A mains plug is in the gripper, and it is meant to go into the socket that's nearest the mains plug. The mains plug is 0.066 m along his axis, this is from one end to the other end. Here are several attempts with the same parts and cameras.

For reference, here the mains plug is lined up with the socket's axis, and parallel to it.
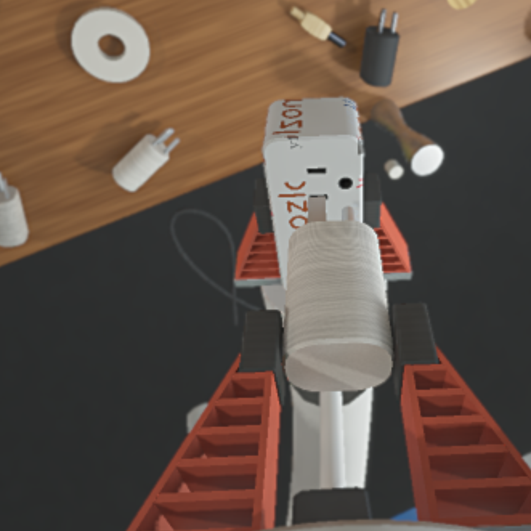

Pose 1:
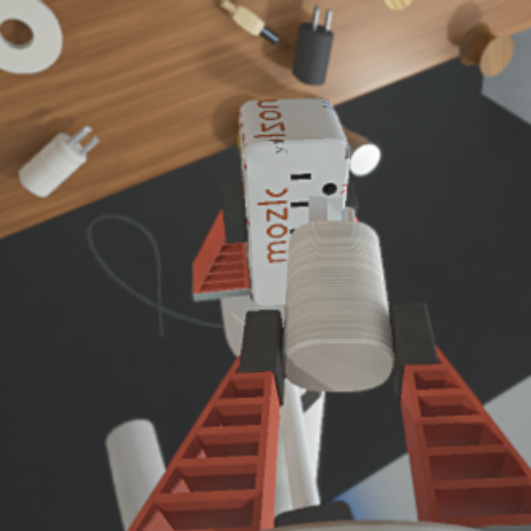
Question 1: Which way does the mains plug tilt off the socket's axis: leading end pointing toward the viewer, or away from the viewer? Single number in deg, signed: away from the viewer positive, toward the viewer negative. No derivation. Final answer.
3
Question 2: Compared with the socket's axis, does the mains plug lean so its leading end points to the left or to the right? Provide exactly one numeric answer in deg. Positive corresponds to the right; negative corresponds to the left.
9
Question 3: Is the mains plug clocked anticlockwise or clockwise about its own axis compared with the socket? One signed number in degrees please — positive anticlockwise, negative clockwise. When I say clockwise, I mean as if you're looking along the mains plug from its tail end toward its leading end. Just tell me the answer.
2
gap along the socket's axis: 9 mm
